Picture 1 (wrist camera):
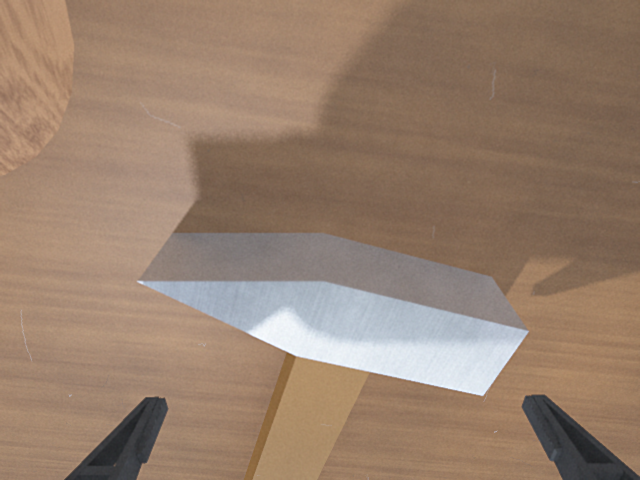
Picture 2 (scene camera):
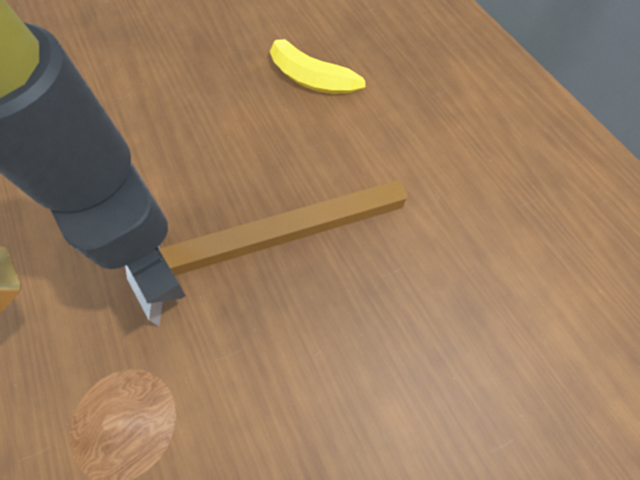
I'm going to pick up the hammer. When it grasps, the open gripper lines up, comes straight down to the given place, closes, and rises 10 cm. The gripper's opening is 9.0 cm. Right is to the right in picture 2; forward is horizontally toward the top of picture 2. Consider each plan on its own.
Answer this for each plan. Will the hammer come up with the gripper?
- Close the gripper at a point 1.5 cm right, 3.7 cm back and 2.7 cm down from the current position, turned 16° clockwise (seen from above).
No.
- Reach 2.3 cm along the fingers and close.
Yes.
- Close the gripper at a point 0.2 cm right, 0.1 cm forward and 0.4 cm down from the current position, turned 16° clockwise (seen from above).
No.
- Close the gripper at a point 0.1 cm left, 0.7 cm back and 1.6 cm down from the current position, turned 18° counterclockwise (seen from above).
No.
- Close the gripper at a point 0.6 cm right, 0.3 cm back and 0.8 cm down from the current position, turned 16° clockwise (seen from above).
No.
